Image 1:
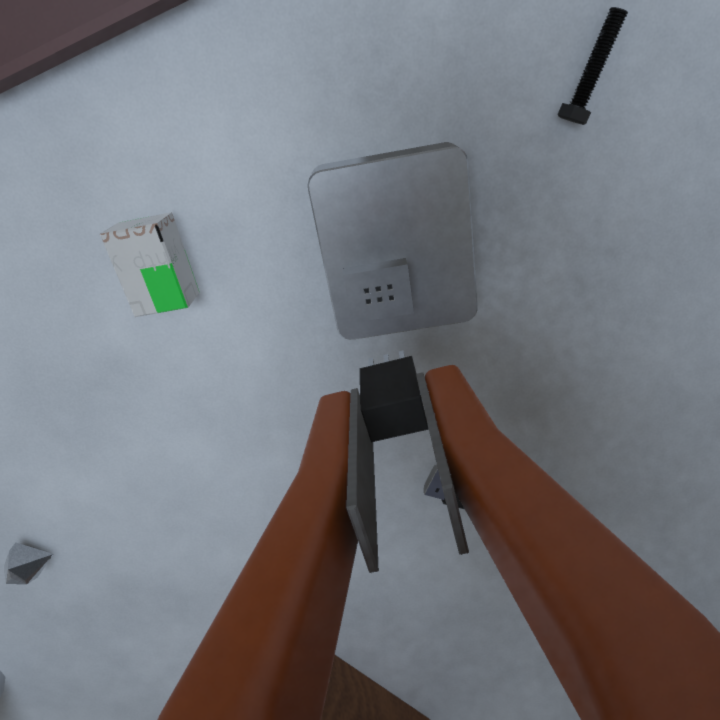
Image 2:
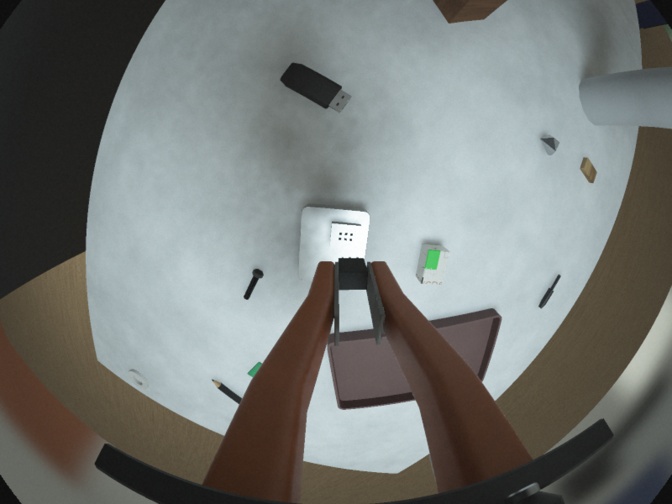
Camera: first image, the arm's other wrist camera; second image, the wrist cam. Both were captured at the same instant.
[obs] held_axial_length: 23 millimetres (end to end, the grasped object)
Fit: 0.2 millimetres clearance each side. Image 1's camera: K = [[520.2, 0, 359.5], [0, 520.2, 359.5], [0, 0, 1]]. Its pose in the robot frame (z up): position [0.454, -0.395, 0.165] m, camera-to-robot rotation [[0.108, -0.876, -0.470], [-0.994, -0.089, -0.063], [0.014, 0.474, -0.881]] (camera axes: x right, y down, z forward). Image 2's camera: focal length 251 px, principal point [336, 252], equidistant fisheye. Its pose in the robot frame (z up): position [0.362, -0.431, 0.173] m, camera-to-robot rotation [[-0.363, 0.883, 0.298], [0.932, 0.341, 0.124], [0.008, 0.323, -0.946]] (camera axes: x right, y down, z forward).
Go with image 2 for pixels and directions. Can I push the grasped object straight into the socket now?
No. Roll the grasped object 6 degrees clockwise, as seen from its tail end. Then slide it straight in.
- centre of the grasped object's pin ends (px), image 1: [388, 363]
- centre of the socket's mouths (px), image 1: [379, 294]
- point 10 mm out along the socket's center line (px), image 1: [380, 307]
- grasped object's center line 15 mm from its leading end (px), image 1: [392, 398]
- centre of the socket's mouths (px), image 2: [345, 236]
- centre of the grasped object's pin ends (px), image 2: [349, 260]
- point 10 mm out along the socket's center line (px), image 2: [346, 241]
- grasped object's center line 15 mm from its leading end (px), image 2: [351, 273]
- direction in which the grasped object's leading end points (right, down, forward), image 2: [-0.01, -0.32, 0.95]
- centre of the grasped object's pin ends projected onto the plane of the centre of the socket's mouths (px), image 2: [345, 236]
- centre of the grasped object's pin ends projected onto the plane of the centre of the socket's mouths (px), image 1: [379, 294]
